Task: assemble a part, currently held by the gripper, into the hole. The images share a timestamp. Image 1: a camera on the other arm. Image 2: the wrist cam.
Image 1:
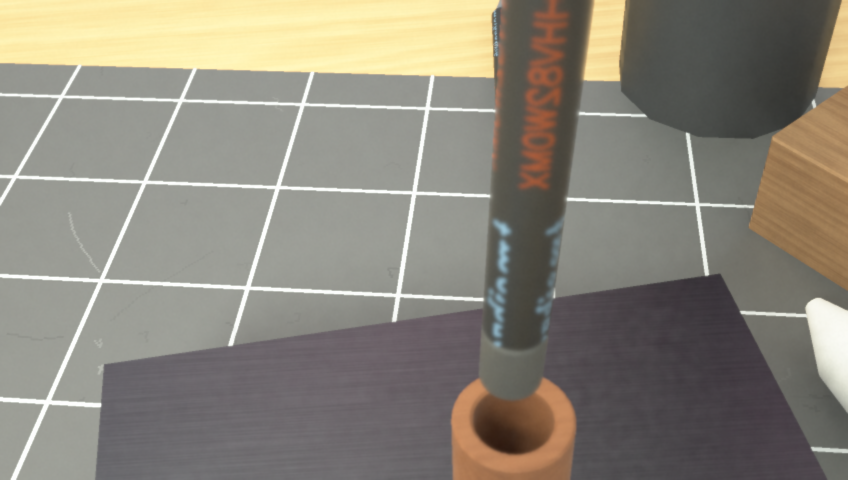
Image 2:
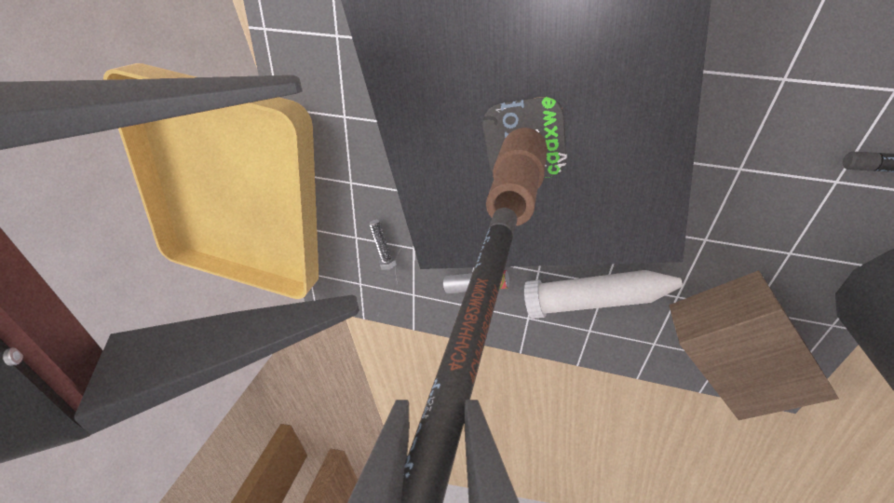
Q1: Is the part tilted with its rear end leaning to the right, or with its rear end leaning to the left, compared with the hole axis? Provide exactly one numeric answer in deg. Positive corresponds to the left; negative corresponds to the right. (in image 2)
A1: 1.3

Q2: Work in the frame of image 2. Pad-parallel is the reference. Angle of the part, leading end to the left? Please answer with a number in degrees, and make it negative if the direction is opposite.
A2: -15.9

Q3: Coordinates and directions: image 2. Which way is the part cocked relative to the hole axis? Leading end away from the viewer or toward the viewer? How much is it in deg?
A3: toward, 2.1°

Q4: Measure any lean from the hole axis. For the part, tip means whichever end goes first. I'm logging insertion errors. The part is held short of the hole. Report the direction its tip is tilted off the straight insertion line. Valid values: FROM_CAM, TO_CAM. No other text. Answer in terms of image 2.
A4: TO_CAM

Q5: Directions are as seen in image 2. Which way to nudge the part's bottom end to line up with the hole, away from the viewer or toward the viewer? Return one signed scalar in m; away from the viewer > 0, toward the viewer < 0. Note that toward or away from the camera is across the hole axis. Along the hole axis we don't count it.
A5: 0.0007

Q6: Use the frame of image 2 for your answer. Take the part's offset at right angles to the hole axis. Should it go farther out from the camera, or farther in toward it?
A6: Farther out from the camera, 0.7 mm.
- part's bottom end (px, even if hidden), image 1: [510, 378]
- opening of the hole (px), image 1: [513, 418]
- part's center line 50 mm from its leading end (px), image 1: [536, 119]
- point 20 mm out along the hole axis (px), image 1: [517, 336]
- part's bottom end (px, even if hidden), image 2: [505, 217]
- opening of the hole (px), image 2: [509, 206]
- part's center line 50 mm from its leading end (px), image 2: [478, 305]
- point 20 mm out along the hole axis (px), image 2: [503, 231]
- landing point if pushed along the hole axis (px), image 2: [508, 204]
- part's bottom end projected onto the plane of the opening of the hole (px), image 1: [508, 420]
